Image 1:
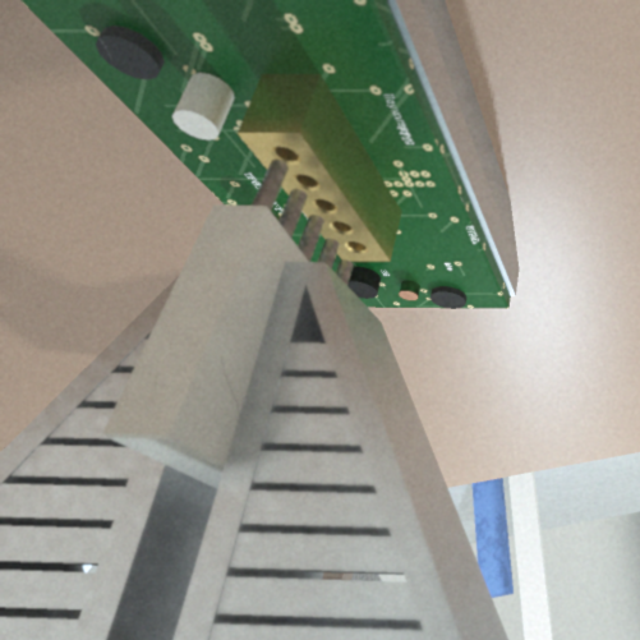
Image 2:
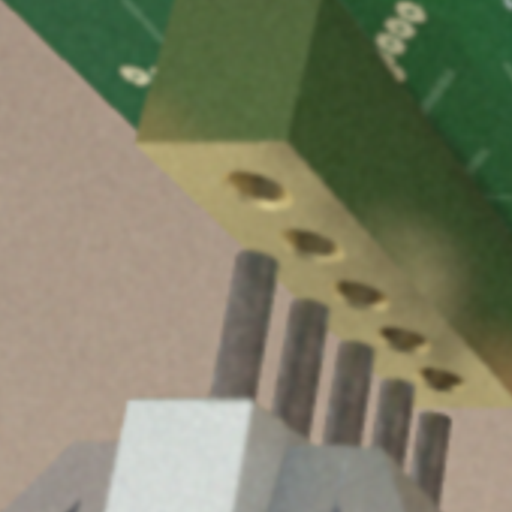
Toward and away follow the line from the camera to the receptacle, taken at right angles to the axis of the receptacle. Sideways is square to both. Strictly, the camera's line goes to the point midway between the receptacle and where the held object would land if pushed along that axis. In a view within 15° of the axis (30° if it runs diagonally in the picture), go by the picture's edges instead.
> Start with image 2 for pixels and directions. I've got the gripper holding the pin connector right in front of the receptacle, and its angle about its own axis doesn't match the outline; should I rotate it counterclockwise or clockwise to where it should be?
Rotate it 1.8° counterclockwise.

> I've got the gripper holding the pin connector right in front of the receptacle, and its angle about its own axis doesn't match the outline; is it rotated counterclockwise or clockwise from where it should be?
It's rotated 1.8° clockwise from where it should be.

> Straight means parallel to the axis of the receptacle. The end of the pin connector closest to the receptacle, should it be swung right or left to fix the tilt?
It should be swung right.

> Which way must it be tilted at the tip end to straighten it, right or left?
right

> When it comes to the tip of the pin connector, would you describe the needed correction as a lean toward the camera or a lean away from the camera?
Away

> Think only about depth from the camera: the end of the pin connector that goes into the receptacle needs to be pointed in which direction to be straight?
Away from the camera

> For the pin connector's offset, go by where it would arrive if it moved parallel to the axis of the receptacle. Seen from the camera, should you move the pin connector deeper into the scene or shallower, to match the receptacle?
Shallower

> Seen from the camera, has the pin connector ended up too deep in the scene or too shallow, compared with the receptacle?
Too deep

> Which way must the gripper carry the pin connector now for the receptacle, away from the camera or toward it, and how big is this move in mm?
Toward the camera, 1 mm.
